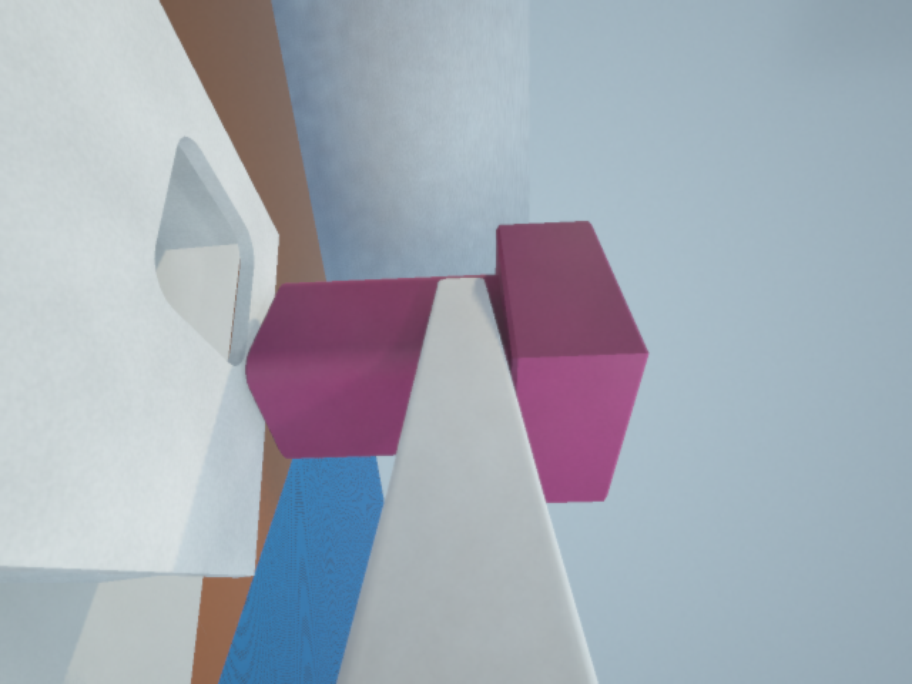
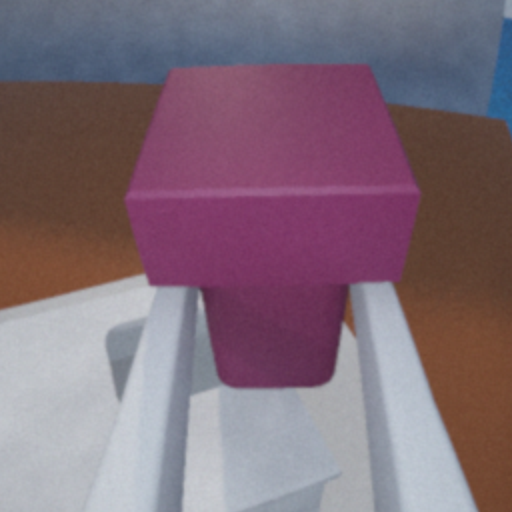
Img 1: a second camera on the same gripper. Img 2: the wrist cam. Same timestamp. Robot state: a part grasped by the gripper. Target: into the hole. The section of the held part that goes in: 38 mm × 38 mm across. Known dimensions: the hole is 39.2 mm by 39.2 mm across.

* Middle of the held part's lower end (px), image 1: (285, 370)
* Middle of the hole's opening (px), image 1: (215, 258)
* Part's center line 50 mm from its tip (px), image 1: (467, 363)
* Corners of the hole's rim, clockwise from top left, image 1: (182, 118), (256, 243), (243, 376), (147, 283)
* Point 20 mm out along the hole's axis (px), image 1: (308, 250)
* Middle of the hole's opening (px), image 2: (164, 354)
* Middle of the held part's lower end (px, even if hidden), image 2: (275, 340)
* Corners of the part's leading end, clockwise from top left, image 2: (224, 298), (325, 296), (334, 385), (218, 387)
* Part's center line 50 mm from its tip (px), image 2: (273, 232)
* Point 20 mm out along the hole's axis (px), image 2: (154, 314)
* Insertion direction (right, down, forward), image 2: [0.02, 0.81, 0.59]
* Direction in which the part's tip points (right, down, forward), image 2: [0.03, 0.75, 0.66]
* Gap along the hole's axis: 4.0 mm
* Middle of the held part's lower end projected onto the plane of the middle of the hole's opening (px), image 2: (275, 347)
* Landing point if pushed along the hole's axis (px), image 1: (270, 371)
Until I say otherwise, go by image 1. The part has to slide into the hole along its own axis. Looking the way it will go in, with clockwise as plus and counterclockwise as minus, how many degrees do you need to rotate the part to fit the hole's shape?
-22°
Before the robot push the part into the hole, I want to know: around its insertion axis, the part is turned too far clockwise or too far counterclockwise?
Too far clockwise
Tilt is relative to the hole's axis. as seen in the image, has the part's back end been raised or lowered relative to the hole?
it's been lowered.
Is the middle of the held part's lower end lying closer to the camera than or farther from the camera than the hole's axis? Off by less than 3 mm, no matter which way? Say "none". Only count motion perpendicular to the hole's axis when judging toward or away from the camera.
Farther
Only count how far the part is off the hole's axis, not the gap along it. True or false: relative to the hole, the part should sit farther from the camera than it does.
False
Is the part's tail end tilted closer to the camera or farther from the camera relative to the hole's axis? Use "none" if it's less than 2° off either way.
Closer
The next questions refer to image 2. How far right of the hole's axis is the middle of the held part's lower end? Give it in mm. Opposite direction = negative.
37.6
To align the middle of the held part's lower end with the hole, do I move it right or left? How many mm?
Left, 37.6 mm
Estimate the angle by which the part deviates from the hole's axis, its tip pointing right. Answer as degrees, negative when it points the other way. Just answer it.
1
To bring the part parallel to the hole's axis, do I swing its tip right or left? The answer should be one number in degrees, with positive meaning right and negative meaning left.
-1
